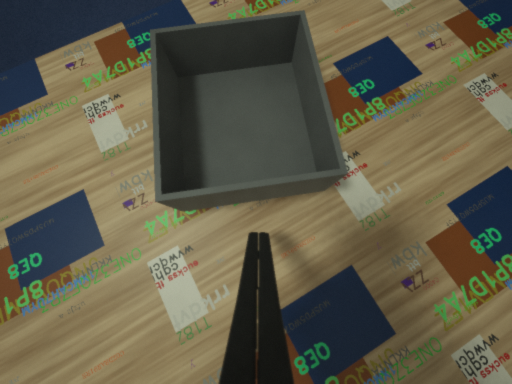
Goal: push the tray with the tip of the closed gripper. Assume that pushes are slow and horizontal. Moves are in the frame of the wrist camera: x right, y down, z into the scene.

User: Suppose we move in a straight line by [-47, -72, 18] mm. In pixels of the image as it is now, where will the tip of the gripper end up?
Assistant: [194, 131]

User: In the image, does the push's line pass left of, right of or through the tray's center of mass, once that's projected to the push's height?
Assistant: Left of it

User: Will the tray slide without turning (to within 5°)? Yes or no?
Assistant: No
